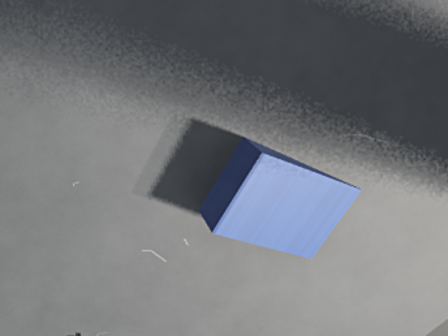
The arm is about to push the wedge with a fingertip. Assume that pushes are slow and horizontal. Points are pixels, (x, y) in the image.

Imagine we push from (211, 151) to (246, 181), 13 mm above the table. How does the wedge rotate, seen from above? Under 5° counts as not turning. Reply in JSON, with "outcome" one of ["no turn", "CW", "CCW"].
{"outcome": "no turn"}
